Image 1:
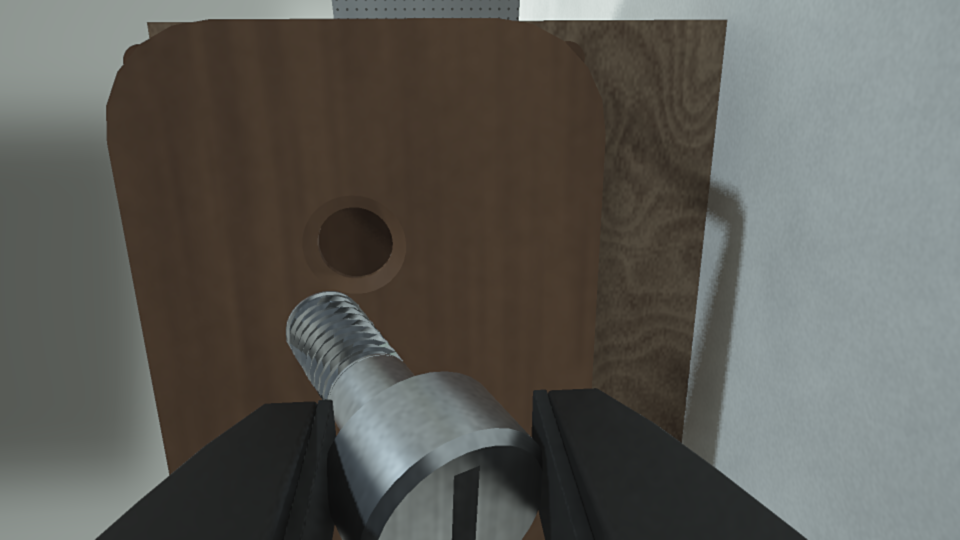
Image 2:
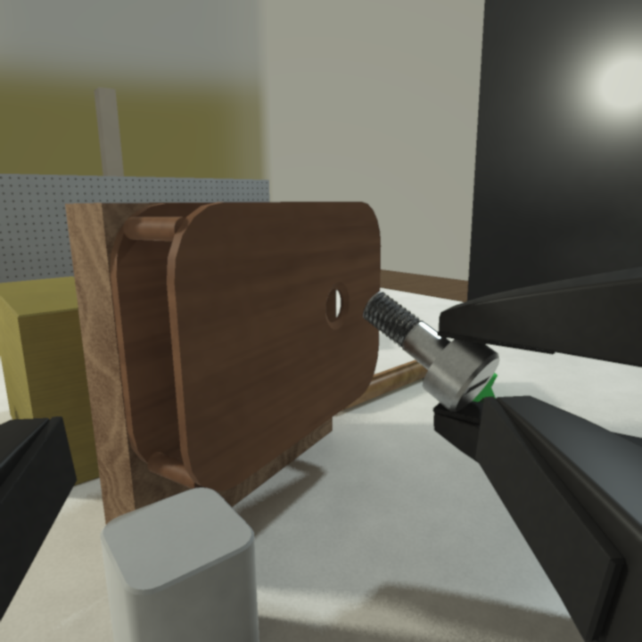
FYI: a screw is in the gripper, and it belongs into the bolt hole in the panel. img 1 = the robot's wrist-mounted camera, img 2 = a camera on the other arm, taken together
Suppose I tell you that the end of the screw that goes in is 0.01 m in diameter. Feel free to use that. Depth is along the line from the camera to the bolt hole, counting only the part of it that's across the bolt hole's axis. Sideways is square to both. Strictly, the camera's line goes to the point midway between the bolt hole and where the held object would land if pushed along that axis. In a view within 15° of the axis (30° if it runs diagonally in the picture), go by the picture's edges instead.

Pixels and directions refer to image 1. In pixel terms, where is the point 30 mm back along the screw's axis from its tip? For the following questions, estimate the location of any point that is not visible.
x=430, y=476
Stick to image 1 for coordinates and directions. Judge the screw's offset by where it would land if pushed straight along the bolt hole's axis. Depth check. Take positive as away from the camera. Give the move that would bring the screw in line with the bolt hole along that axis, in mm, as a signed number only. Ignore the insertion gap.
-6
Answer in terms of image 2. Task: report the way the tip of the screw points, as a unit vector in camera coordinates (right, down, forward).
[-0.66, -0.57, 0.50]
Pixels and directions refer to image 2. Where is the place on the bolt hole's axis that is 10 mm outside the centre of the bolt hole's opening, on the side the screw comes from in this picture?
x=366, y=309
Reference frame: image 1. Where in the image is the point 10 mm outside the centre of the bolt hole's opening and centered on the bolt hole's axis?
x=346, y=267
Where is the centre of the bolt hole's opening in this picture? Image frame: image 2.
x=337, y=305
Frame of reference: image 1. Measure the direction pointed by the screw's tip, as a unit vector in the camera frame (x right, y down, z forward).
[-0.51, -0.42, 0.75]
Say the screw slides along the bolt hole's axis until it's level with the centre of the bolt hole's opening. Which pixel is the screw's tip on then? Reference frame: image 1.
x=337, y=282
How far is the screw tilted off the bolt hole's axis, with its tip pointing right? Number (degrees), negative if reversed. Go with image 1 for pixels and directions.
-28.4
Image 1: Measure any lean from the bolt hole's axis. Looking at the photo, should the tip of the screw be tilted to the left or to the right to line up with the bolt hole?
To the right.
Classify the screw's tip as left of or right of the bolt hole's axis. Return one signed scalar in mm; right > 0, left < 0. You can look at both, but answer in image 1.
-1
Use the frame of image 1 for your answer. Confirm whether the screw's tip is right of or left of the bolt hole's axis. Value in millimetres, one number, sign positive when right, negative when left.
-1
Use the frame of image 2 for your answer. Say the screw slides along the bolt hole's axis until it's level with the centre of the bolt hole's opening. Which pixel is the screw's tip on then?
x=328, y=300
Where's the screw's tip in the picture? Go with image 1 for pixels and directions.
x=322, y=323
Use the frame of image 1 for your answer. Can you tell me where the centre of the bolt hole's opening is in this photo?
x=354, y=245
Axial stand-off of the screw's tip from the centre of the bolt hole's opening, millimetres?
15 mm
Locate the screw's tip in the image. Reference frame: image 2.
x=373, y=305
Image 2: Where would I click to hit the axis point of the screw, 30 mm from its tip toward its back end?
x=456, y=369
